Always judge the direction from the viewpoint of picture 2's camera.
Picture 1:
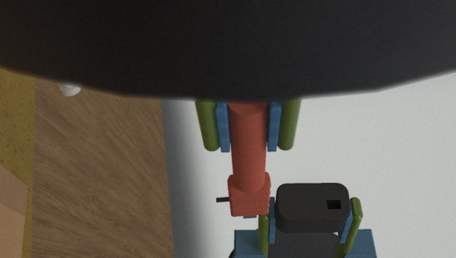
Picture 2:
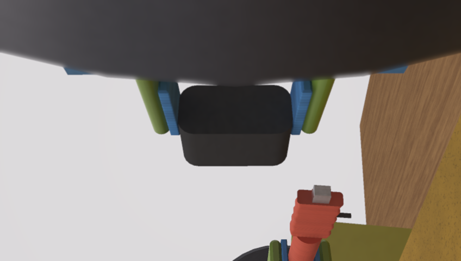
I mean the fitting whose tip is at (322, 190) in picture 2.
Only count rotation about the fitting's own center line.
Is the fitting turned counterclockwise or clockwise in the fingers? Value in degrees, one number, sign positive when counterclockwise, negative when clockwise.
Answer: -4
